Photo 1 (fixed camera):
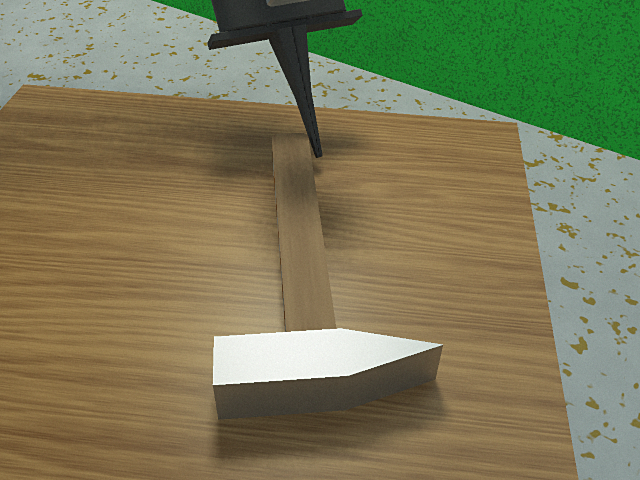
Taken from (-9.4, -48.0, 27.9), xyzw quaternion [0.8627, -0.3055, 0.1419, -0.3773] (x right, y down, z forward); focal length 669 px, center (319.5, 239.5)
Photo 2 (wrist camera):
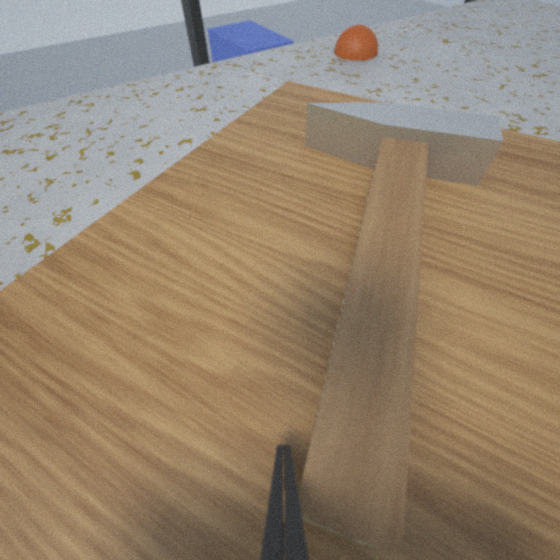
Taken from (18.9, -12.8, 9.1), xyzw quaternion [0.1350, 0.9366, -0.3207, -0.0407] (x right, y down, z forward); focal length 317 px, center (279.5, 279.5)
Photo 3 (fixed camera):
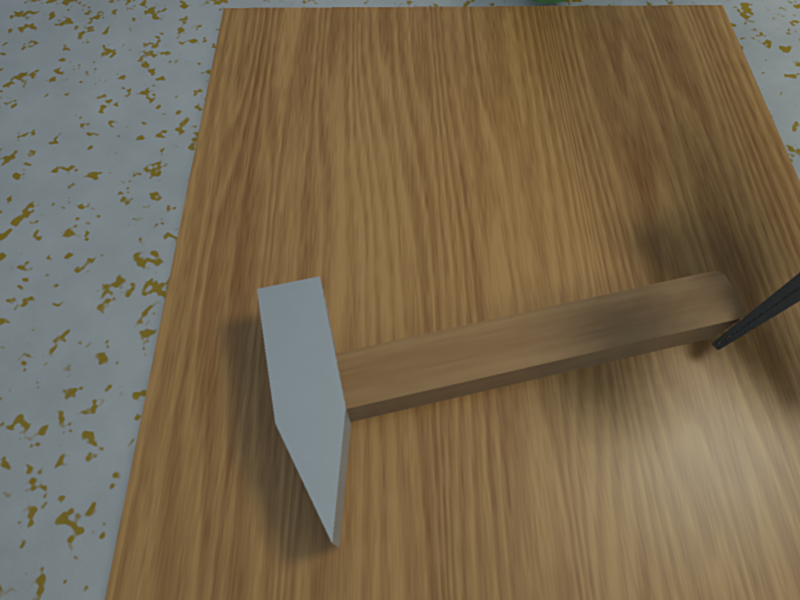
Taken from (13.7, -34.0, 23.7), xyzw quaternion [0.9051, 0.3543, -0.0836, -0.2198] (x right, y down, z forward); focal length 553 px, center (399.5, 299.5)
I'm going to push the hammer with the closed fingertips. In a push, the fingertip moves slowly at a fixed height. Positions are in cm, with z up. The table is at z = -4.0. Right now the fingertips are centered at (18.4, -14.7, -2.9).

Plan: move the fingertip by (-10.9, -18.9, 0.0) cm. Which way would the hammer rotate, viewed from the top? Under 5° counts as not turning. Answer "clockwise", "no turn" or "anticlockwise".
clockwise

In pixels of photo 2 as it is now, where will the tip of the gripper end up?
(350, 132)

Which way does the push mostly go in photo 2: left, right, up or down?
up

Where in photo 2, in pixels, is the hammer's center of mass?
(407, 150)
